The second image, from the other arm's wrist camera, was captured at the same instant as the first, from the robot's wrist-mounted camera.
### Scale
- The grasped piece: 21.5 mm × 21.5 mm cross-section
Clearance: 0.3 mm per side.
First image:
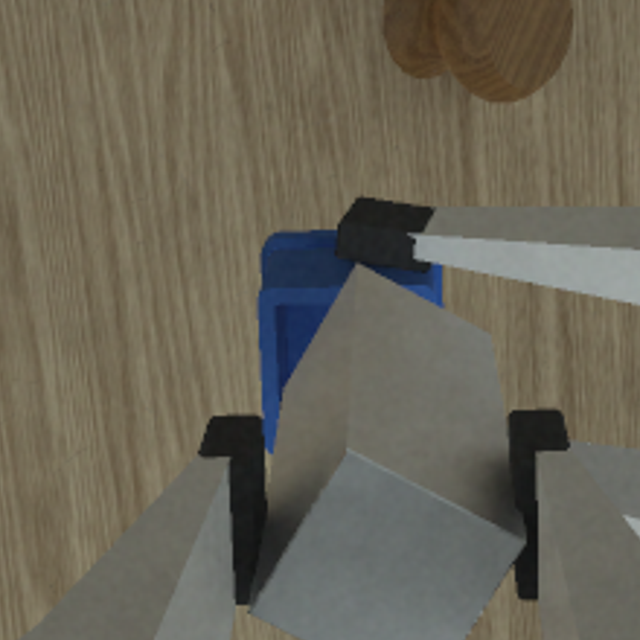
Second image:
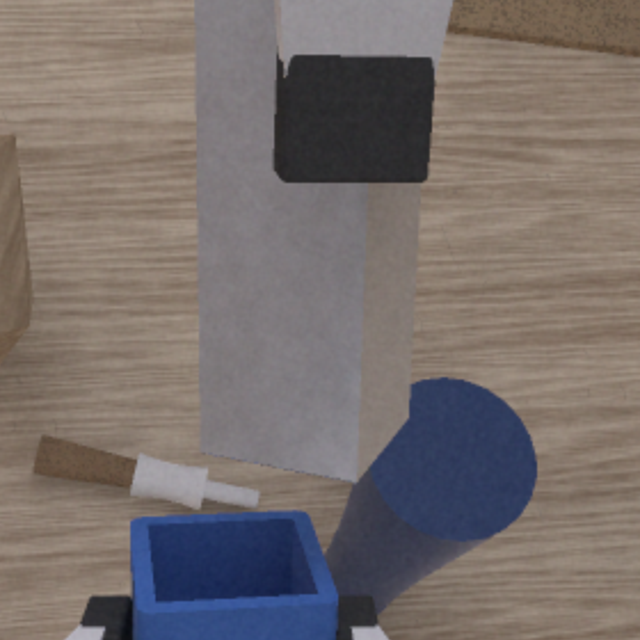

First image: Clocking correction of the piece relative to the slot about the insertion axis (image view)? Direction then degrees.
CCW 31 deg
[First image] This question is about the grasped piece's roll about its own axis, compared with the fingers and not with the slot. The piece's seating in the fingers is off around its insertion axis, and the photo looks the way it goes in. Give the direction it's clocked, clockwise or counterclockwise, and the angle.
clockwise, 31°
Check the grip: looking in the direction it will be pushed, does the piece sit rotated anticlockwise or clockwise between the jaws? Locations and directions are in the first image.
It sits rotated clockwise between the jaws.
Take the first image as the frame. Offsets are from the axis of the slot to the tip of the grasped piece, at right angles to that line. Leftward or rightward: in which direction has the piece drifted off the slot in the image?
Rightward
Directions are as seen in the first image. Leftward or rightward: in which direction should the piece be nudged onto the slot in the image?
Leftward
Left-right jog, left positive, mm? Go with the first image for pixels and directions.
5.5 mm
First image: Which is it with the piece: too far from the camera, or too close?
Too close to the camera, 10.2 mm.
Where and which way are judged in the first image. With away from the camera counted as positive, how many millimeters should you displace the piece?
10.2 mm
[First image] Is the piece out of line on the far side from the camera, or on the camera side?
On the camera side, 10.2 mm.
